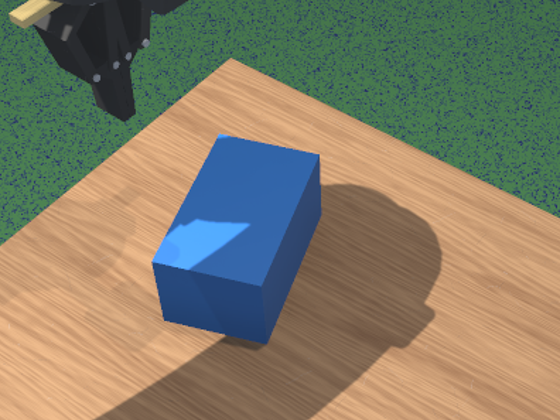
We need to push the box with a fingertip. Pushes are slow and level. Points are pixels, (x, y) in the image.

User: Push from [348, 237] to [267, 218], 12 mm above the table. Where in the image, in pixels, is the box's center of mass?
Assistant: [242, 236]

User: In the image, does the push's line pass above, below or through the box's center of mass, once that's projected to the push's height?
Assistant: Above it

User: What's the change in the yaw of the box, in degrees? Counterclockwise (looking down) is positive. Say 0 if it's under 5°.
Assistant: 33
